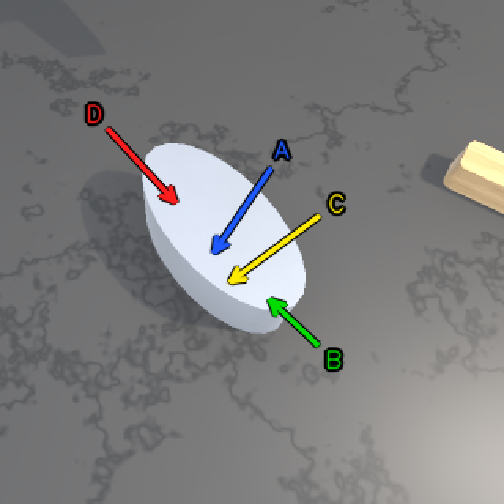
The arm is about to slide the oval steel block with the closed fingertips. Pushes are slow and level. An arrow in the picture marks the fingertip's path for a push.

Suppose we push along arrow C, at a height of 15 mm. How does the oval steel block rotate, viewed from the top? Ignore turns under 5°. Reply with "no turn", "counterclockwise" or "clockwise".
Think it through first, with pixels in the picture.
The push goes from [318, 216] to [231, 281].
In the picture, it goes mostly left.
The center of mass is at [216, 238].
The push's line passes below the center of mass.
Pushing left, below the center of mass, turns it clockwise.
Answer: clockwise
